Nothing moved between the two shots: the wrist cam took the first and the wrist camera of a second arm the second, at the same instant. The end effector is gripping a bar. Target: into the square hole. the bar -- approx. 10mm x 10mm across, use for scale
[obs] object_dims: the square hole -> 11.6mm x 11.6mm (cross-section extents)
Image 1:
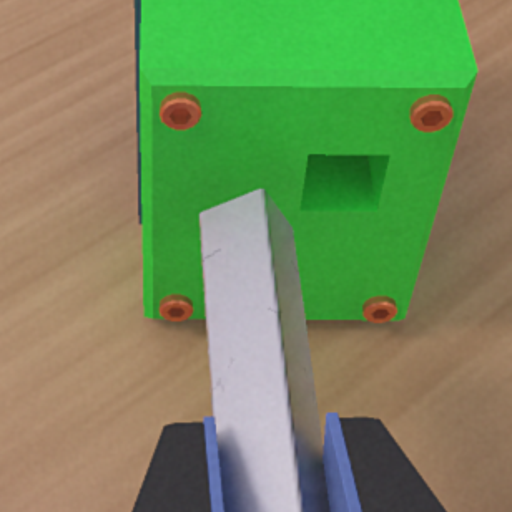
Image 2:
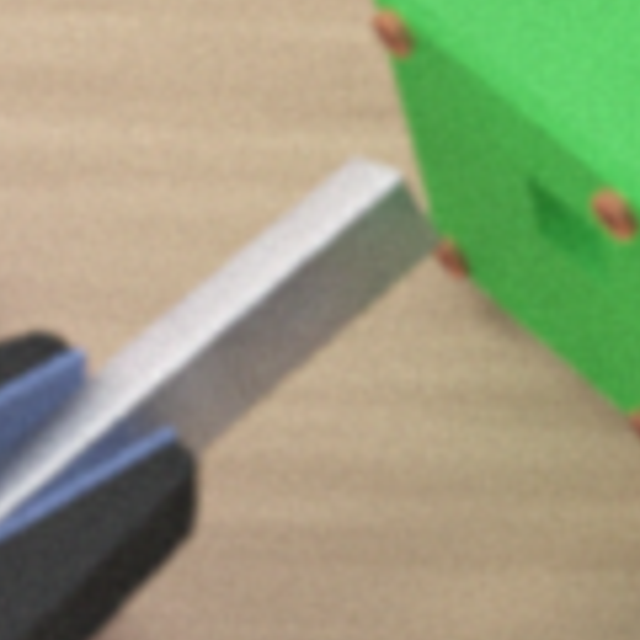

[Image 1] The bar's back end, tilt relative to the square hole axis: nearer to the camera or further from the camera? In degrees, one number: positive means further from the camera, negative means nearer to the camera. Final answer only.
1

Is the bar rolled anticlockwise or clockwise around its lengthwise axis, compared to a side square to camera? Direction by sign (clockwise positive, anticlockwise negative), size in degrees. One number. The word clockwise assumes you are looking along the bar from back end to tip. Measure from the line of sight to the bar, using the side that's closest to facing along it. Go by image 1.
-22

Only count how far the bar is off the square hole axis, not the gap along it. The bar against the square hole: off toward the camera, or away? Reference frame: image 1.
toward the camera

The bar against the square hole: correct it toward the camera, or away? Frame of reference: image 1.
away

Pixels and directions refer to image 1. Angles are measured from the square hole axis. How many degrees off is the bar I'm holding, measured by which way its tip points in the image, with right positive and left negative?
-2°

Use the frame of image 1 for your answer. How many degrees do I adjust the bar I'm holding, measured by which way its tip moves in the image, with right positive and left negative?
2°

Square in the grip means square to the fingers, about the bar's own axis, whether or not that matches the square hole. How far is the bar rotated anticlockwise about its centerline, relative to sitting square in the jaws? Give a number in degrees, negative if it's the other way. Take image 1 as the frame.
29

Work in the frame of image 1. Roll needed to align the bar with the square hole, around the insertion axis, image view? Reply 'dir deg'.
cw 30
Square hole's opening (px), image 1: (343, 183)
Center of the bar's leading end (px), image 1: (246, 222)
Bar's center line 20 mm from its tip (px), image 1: (258, 339)
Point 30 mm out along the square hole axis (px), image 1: (367, 350)
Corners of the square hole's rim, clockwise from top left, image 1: (308, 154), (390, 155), (377, 211), (299, 210)
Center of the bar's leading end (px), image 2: (399, 200)
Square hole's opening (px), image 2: (569, 233)
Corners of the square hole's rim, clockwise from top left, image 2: (525, 171), (601, 234), (612, 295), (538, 233)
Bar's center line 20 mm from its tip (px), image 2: (253, 324)
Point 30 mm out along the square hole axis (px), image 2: (349, 417)
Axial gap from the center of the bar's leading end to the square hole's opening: 10.3 mm
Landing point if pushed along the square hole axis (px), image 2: (472, 142)
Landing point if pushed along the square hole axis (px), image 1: (243, 169)

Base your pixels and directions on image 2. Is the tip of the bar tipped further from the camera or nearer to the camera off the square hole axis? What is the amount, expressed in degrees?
1° further
